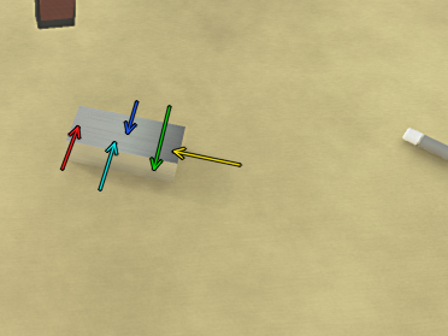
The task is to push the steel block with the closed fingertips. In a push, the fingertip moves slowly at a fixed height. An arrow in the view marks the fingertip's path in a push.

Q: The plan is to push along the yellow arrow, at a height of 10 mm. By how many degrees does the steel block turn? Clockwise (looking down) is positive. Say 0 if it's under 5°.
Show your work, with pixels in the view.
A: The push goes from [239, 164] to [174, 151].
In the view, it goes mostly left.
The center of mass is at [125, 143].
The push's line passes through the center of mass.
Pushing left, through the center of mass, slides it with almost no turn.
Answer: 0
